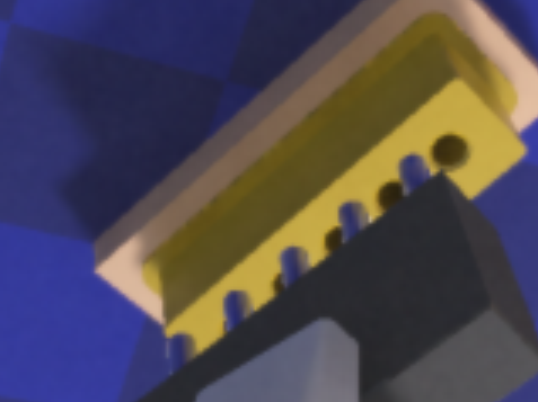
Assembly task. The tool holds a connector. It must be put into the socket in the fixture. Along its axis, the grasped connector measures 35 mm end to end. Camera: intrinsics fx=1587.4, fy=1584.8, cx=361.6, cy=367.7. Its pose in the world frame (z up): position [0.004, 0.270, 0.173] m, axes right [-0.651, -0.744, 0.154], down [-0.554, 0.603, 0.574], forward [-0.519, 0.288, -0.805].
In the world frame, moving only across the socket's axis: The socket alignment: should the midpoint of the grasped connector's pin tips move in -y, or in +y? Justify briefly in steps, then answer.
Move right ≈ 5.5 mm, along [-0.50, -0.87, 0.00]
Move away from the camera ≈ 5.6 mm, along [-0.87, 0.50, 0.00]
y: 5.5 × -0.87 + 5.6 × 0.5 = -2.0 mm
Answer: -y

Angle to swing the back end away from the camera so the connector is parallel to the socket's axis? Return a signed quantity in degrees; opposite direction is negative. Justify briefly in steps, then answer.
If it were straight, the connector would be seen about 32° from end-on
It's seen about 33° from end-on
Its back end leans 33 - 32 = 1° away from the camera, so its leading end points towards the camera
Answer: -1

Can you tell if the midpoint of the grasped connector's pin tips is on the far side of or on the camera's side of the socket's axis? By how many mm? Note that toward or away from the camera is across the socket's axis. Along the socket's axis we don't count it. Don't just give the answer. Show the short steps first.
Leading end at (294, 258), socket at (342, 242)
Gap along the axis ≈ 9.6 mm
Pushed straight in, it lands at (283, 213)
Its miss has a component of 42.7 px towards the camera
Scale that way ≈ 7.67 px/mm
Offset = 42.7 / 7.67 = 5.6 mm
Answer: camera's side, 5.6 mm

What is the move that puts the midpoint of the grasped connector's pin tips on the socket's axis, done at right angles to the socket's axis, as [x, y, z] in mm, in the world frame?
[-7.6, -2.0, 0.0]

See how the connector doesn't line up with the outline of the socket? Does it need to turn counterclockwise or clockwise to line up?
counterclockwise

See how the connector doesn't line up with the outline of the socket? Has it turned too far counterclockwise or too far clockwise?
clockwise

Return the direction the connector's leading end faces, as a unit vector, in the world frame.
[0.00, -0.02, -1.00]

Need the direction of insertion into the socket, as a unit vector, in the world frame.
[0.00, 0.00, -1.00]

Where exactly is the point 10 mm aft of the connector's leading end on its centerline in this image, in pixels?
(304, 310)

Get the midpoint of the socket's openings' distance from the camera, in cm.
18.0 cm
